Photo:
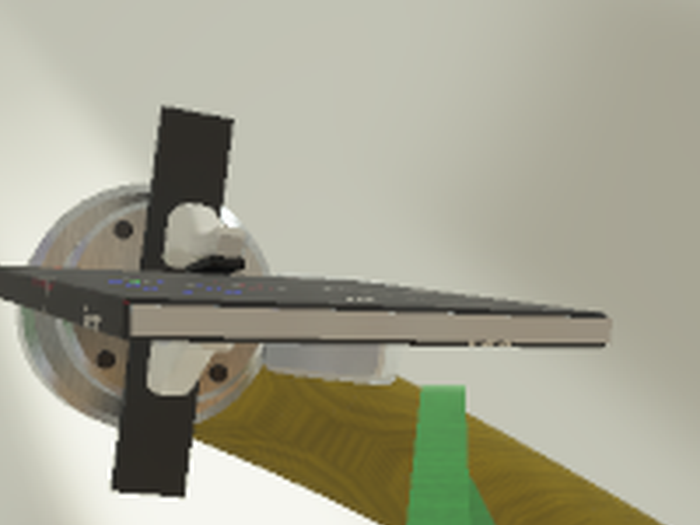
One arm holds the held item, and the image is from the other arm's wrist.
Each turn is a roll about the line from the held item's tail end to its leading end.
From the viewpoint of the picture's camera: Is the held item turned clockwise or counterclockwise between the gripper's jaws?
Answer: counterclockwise
